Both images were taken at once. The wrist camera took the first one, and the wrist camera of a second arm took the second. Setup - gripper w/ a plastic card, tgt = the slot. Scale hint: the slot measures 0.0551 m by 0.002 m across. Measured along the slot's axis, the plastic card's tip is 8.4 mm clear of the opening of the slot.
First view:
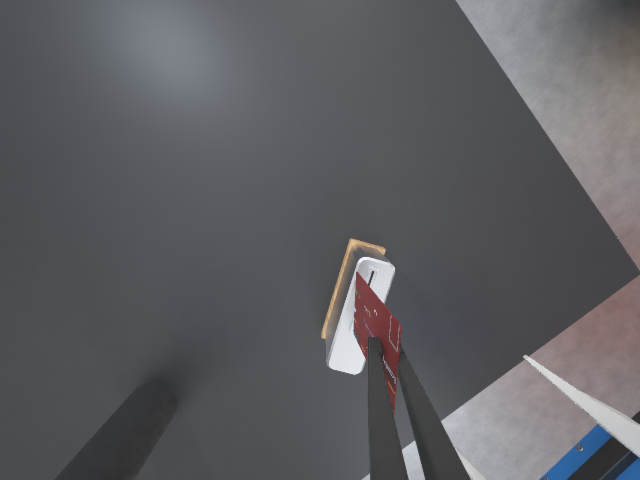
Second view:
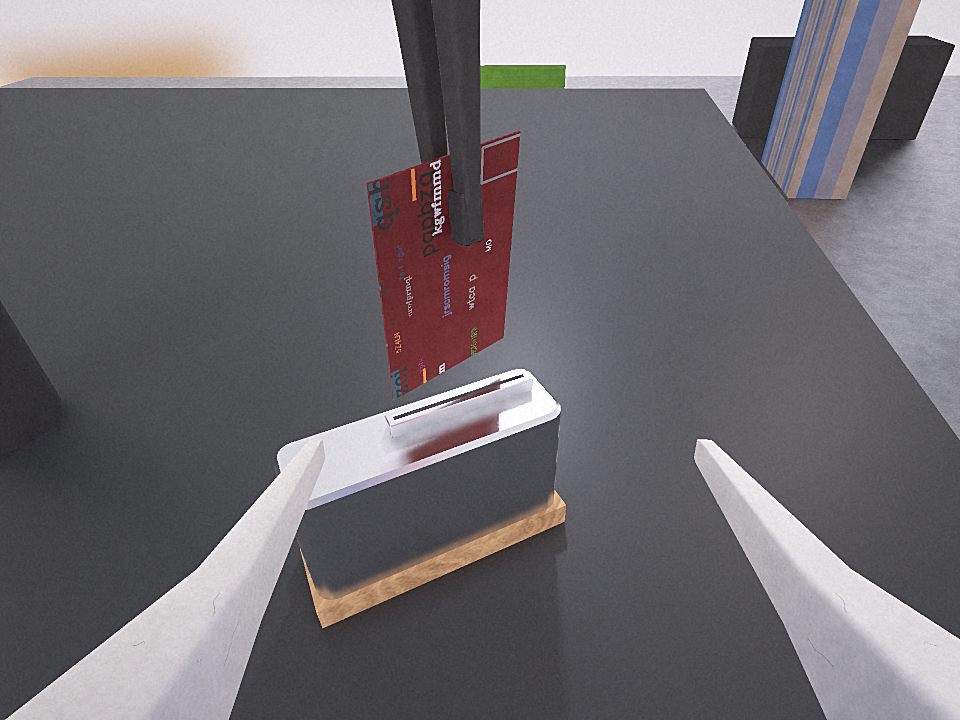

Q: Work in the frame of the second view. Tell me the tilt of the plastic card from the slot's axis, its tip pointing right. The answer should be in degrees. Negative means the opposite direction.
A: -3
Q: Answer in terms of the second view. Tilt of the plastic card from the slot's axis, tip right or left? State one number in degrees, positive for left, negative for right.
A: 3
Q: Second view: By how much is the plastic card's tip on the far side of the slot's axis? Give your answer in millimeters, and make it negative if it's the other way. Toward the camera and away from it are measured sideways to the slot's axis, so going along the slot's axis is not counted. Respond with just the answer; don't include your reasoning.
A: 8
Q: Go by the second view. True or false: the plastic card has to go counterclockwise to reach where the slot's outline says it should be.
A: False.
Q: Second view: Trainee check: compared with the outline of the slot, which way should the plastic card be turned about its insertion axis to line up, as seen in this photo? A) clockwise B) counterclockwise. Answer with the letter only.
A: A
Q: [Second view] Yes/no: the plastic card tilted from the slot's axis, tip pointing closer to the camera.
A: No
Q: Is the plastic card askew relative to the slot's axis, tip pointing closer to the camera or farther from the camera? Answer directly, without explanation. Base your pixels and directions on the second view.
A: Farther
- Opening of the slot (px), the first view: x=363, y=301
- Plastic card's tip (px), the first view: x=355, y=302
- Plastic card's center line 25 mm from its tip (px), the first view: x=364, y=317
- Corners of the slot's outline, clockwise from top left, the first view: x=372, y=271, x=374, y=271, x=355, y=330, x=353, y=330
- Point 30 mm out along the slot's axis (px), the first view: x=369, y=317
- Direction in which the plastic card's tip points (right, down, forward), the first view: [-0.16, -0.20, 0.97]
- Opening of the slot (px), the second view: x=461, y=396
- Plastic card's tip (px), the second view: x=451, y=367
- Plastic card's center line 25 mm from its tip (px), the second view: x=450, y=318
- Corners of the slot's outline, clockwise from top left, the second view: x=393, y=416, x=521, y=374, x=524, y=376, x=395, y=420
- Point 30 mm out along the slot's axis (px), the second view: x=457, y=332
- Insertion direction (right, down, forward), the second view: [0.03, 0.79, 0.61]
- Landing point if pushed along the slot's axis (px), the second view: x=452, y=383
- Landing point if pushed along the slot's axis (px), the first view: x=353, y=299
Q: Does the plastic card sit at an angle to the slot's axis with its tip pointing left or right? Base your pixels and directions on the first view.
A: Left
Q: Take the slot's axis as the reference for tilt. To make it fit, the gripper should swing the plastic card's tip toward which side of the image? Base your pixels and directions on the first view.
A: Right
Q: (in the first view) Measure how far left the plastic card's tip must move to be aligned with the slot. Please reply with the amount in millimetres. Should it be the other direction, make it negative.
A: -7
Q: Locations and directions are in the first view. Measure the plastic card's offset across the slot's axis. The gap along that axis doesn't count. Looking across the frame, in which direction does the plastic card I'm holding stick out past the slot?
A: To the left.
